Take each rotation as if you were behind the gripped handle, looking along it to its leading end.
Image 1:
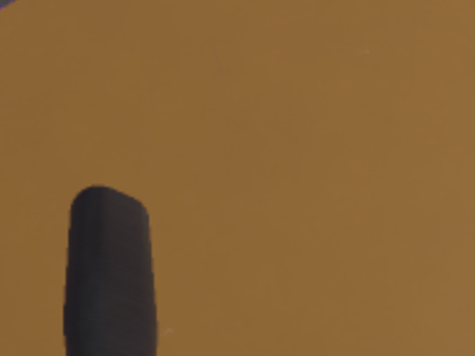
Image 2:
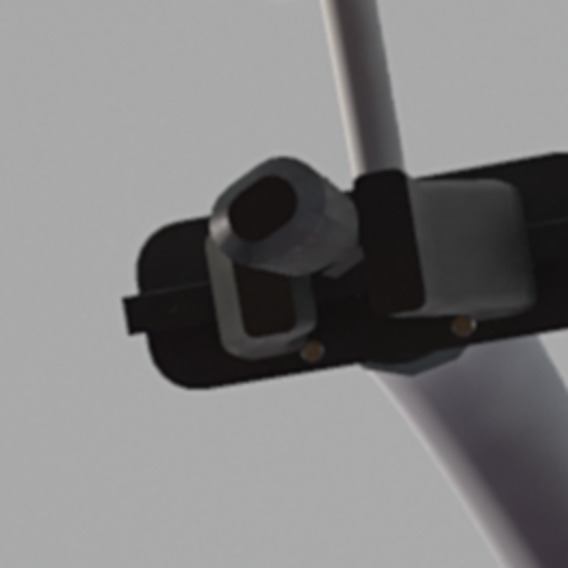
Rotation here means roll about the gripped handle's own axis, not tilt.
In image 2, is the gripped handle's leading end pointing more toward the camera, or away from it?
toward

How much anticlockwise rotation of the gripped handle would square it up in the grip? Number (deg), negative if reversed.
26

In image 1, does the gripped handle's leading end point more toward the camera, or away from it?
away

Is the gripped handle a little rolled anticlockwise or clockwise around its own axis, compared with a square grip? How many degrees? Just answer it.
clockwise, 26°
